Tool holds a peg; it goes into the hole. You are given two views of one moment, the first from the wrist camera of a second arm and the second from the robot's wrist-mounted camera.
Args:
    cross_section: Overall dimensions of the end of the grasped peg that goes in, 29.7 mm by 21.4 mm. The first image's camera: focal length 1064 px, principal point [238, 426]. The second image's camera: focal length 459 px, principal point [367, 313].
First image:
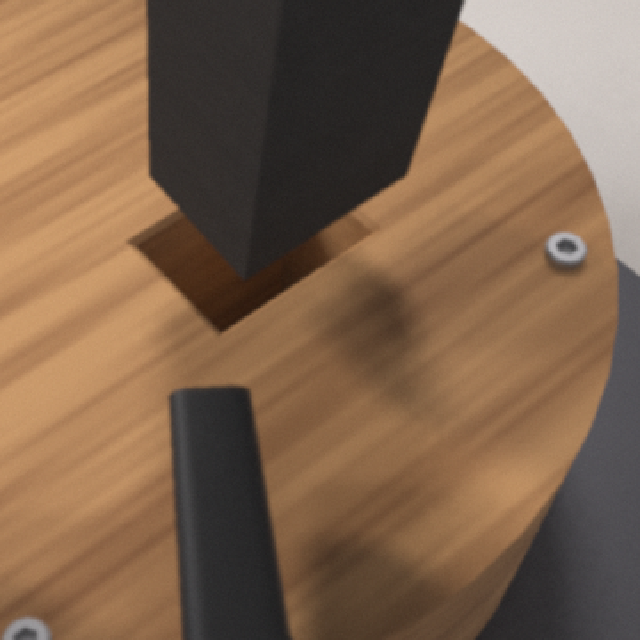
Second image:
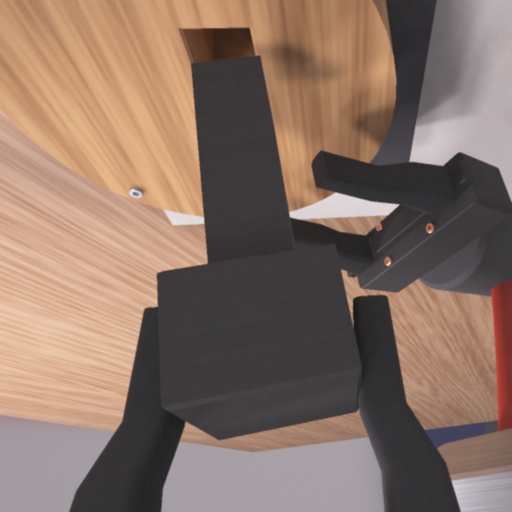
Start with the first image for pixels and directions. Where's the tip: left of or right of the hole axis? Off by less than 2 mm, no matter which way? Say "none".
Right

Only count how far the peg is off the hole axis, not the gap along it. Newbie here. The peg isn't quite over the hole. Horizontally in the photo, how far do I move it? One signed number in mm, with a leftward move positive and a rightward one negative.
+3.7 mm

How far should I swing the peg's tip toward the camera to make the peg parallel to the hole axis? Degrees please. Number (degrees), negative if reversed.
6

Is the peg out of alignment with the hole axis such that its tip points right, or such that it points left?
Left

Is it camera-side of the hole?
Yes.

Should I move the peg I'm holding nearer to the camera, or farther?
I should move it farther.
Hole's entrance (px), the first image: [254, 235]
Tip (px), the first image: [279, 175]
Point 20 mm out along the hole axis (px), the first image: [252, 139]
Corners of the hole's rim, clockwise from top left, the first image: [134, 242], [283, 150], [373, 228], [221, 330]
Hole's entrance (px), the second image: [227, 70]
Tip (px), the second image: [236, 98]
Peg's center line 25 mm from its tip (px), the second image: [244, 155]
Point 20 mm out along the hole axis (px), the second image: [224, 112]
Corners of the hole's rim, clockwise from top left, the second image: [182, 30], [249, 29], [265, 104], [208, 106]
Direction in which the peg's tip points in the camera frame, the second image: [-0.21, -0.90, 0.39]
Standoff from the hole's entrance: 15.3 mm
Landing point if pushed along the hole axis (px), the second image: [238, 67]
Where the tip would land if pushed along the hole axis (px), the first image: [278, 246]
